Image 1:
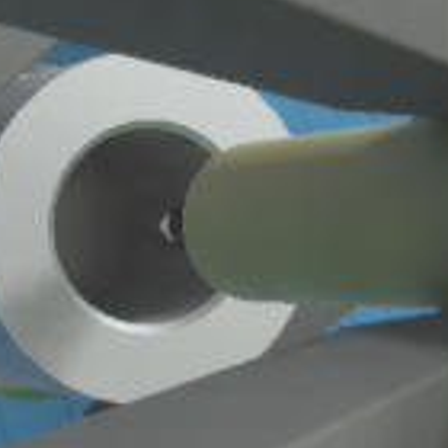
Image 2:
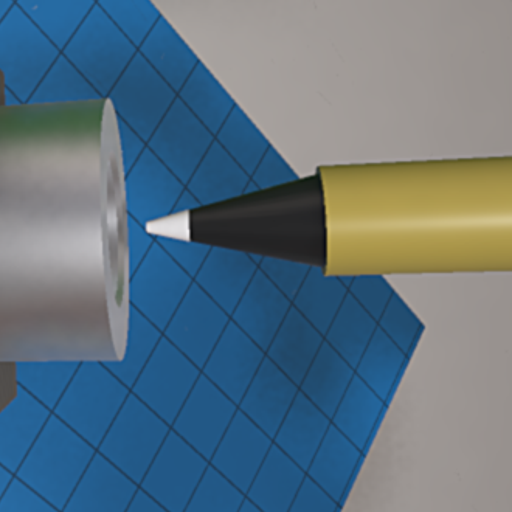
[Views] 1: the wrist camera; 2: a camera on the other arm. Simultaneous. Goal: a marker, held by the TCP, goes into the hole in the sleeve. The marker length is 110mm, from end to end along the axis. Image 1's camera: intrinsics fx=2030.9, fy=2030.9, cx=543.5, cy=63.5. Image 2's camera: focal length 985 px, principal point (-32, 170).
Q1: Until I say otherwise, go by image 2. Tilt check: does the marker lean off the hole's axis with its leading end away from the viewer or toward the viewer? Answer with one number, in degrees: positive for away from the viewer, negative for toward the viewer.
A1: 0
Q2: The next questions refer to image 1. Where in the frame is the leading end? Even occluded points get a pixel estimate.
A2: (167, 225)
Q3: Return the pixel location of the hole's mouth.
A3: (152, 226)
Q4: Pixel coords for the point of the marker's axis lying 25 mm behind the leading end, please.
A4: (283, 220)
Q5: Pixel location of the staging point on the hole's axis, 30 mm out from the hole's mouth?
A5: (290, 220)
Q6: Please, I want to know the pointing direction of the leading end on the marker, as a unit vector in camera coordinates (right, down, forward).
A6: [-0.52, 0.08, 0.85]
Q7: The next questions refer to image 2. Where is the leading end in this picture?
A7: (147, 227)
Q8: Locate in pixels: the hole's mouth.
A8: (116, 228)
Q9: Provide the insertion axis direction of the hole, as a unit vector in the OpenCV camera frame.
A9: [-0.97, 0.05, 0.24]
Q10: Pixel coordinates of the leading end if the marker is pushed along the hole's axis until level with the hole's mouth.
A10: (116, 228)
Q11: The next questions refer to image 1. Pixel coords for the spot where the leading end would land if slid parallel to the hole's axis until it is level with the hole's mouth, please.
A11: (152, 226)
